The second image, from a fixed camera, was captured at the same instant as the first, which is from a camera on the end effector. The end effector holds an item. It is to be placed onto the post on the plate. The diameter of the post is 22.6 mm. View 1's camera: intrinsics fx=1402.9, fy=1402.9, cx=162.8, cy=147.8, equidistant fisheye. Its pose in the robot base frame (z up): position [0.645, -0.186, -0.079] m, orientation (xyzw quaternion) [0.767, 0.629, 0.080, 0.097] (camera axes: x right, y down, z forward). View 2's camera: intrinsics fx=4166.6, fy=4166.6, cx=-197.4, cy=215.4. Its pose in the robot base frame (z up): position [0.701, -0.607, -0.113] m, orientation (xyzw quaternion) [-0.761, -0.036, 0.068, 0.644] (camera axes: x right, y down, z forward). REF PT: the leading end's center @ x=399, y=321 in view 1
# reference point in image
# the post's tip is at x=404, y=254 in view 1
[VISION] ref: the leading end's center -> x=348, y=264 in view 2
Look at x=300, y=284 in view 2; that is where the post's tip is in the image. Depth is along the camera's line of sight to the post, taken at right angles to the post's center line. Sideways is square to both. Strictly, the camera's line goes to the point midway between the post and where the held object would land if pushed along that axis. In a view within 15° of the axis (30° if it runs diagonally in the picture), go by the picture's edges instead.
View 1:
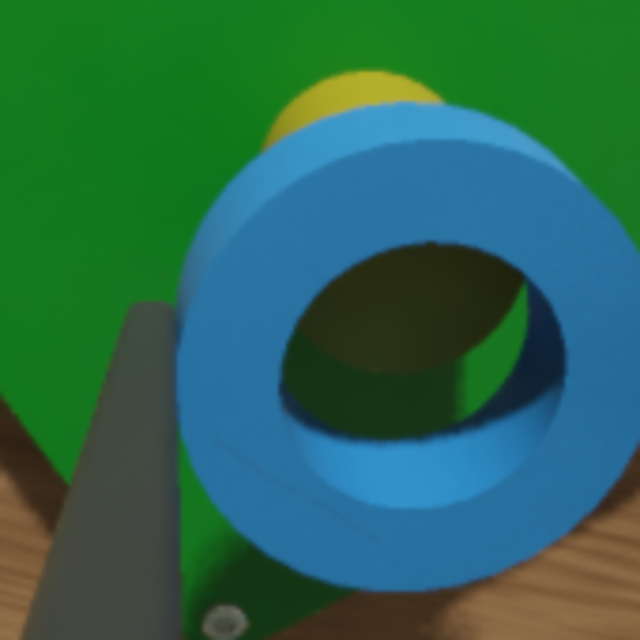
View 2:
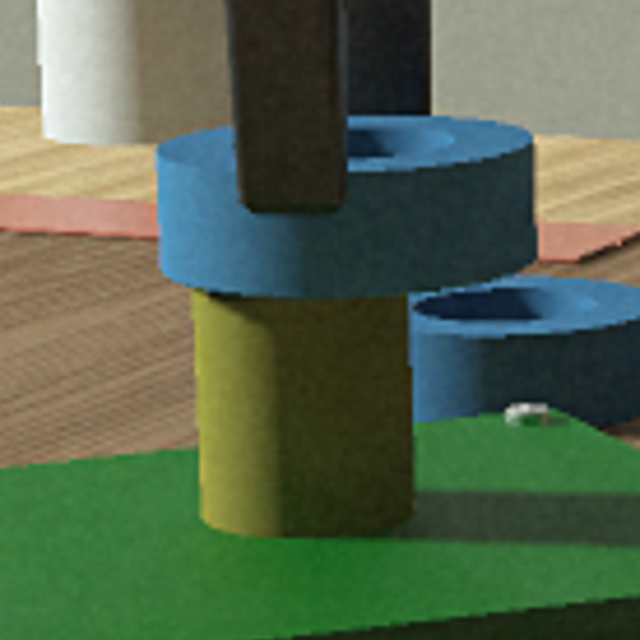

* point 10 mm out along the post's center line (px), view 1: x=425, y=294
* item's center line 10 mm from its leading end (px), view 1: x=419, y=366
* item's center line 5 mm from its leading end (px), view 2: x=346, y=216
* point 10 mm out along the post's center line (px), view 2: x=296, y=190
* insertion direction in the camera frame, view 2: [0.06, 0.99, 0.16]
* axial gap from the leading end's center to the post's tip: 2 mm
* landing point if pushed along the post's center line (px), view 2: x=348, y=285
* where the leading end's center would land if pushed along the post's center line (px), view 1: x=395, y=312
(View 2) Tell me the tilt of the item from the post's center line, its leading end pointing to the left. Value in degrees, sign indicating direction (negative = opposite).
0.0
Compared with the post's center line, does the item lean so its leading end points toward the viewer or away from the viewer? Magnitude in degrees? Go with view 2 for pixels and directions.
0.0°
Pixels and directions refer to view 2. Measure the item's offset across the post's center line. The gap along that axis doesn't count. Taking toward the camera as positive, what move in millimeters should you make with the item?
-2 mm
